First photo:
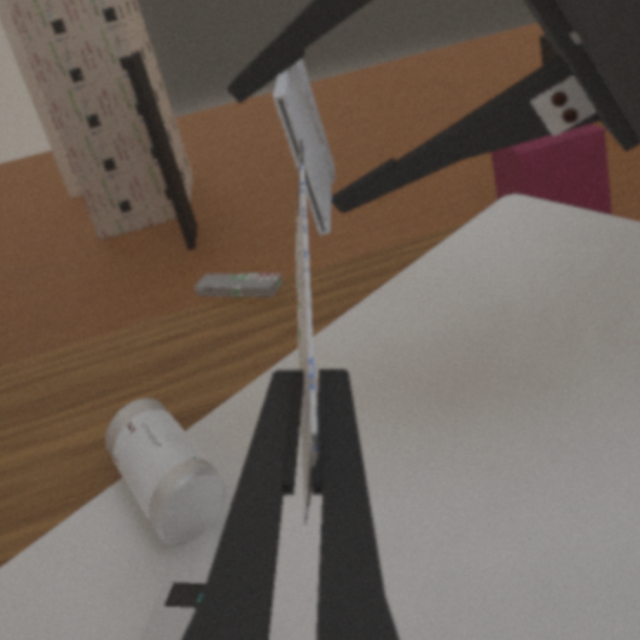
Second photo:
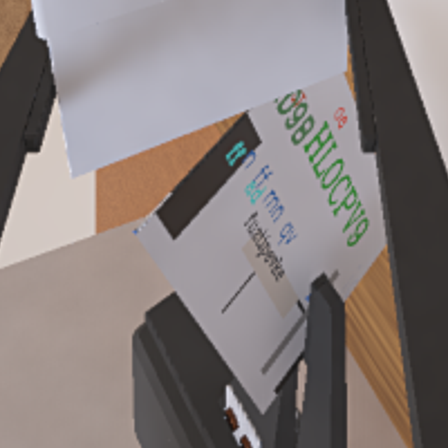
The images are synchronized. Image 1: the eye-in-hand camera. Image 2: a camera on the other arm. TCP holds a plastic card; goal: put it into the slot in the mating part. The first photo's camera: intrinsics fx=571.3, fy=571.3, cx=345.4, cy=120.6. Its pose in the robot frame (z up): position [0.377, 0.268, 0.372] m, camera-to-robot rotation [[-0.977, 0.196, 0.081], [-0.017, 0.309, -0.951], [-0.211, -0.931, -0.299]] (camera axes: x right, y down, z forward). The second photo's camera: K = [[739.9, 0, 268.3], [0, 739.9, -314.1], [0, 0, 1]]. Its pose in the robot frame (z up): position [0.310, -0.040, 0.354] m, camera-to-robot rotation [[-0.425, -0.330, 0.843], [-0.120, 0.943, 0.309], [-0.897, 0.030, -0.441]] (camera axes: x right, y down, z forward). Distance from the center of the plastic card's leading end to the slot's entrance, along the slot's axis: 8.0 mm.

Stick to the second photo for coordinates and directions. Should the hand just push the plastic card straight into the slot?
Not yet. Tilt the plastic card's rear end 16 degrees to the left and 5 degrees toward the viewer, pivoting on its tip. Turn it 18 degrees anticlockwise, as seen from its rear end. Move the plastic card 4.4 mm to the left and 4.2 mm toward the viewer. Then push it straight in.
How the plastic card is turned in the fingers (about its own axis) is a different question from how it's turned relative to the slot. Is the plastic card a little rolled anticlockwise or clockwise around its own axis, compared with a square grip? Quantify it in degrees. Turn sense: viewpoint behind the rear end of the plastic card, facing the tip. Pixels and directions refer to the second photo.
6 degrees clockwise
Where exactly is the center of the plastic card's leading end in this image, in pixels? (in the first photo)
(298, 196)
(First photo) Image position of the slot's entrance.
(303, 169)
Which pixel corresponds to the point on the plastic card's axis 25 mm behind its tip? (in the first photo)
(301, 260)
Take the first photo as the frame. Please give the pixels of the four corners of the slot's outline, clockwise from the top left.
(278, 101), (282, 100), (325, 229), (321, 230)
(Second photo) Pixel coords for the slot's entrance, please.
(215, 113)
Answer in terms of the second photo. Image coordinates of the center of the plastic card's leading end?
(237, 120)
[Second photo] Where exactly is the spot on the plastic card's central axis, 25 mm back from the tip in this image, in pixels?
(271, 185)
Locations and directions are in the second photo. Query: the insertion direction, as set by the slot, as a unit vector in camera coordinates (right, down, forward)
[-0.01, -0.93, -0.37]
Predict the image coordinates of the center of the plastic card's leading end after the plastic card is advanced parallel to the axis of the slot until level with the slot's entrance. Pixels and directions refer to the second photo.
(236, 93)
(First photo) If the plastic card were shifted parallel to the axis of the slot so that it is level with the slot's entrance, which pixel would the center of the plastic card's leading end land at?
(300, 184)
